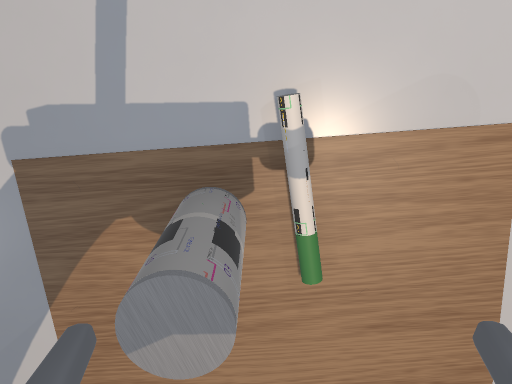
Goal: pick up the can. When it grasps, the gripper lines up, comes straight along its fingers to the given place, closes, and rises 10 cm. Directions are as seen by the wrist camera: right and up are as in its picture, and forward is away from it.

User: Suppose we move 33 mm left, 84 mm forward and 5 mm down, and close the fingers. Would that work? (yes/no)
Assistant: yes
